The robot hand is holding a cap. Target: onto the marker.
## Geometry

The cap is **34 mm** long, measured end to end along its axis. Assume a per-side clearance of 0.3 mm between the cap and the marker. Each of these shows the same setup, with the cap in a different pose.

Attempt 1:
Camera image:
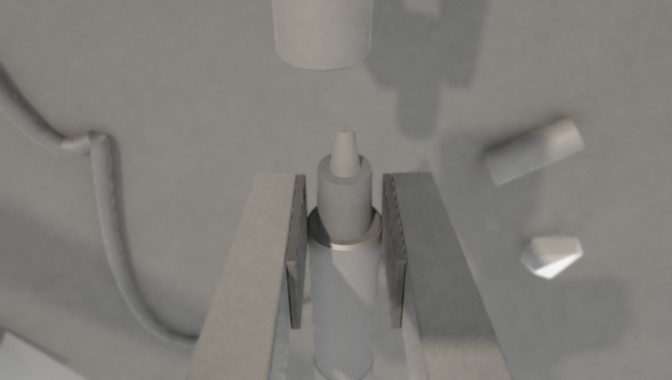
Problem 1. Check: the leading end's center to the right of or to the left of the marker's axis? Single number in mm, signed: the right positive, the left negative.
-3.0
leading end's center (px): x=323, y=48

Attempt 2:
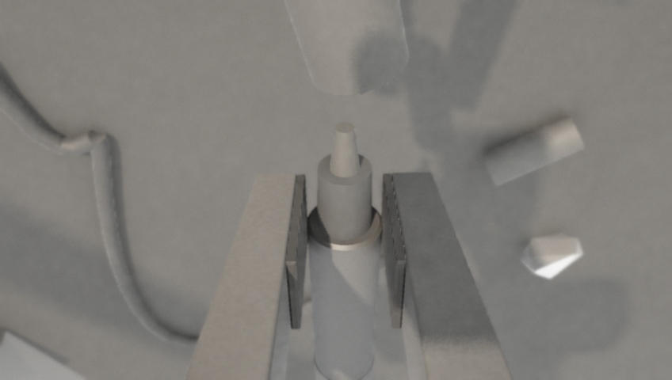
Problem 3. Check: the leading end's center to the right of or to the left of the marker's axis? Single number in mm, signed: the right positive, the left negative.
+2.0
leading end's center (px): x=359, y=65
